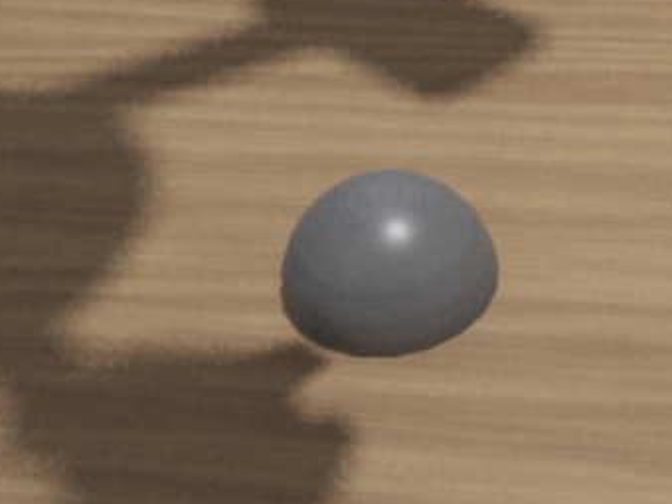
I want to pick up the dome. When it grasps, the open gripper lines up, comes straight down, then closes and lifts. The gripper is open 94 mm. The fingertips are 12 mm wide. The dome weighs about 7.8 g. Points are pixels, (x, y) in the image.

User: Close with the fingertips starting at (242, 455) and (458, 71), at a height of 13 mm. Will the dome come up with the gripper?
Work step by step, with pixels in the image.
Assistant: Way in: clear.
The fingers overlap it by 6 mm from their tips.
They meet a corner or a slope.
That's too steep for friction to hold.
Answer: No
